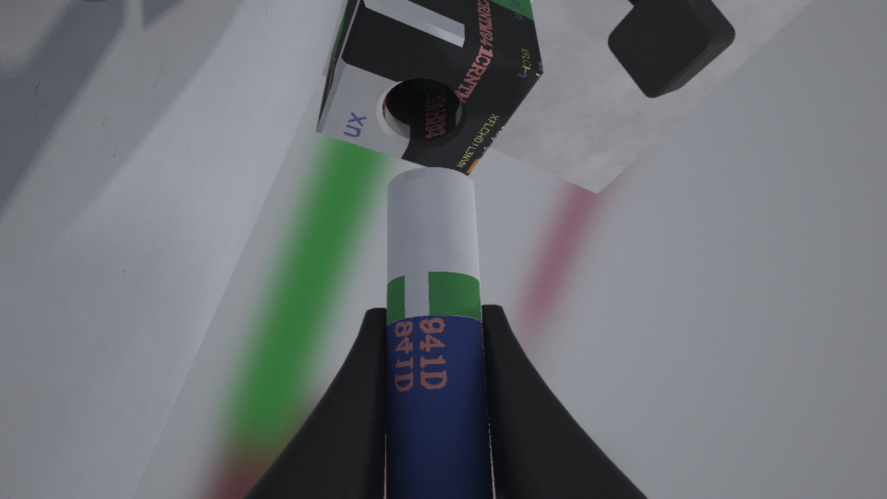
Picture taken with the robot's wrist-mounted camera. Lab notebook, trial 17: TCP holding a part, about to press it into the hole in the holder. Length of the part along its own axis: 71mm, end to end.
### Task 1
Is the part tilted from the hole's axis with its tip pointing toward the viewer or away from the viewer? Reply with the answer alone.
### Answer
toward
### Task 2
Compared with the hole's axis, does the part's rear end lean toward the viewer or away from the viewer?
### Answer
away
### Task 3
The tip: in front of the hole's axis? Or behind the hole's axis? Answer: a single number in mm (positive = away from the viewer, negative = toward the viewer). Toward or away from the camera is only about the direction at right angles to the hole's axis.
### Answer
1.1
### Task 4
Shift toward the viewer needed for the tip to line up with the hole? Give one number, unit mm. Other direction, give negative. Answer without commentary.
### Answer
1.1
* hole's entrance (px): (421, 115)
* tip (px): (430, 187)
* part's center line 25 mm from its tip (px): (433, 286)
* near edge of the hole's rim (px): (422, 81)
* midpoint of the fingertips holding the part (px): (434, 309)
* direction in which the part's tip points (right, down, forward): [-0.03, -0.94, 0.35]
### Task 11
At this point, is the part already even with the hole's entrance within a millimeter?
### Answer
no
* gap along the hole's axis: 24.8 mm
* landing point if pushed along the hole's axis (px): (431, 118)
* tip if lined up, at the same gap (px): (420, 184)
